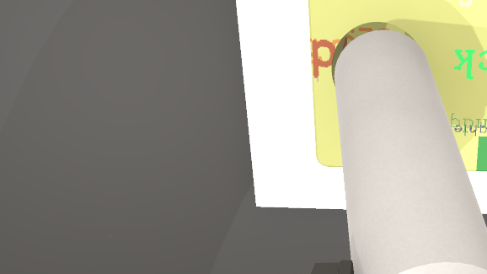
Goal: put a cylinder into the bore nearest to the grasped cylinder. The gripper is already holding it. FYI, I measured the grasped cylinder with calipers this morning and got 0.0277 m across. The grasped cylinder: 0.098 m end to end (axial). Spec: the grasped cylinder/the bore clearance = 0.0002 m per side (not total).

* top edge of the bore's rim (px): [377, 21]
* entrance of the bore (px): [378, 71]
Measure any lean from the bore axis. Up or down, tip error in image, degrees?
Up 14.8°
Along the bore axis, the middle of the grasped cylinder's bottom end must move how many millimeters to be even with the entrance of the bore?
Unclear from nearly end-on: roughly 0 to 20 mm. A side view would settle it.
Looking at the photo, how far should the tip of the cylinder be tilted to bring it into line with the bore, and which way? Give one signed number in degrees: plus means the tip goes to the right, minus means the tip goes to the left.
9.4°
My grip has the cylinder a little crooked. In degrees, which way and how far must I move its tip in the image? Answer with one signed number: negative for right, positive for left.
-9.4°
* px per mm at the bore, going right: 3.4
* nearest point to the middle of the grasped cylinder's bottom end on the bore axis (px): [377, 73]
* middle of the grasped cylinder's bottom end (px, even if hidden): [381, 73]
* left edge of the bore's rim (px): [331, 70]
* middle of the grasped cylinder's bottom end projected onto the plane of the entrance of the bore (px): [382, 70]
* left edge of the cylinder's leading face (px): [341, 76]
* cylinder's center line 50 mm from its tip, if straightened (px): [365, 119]
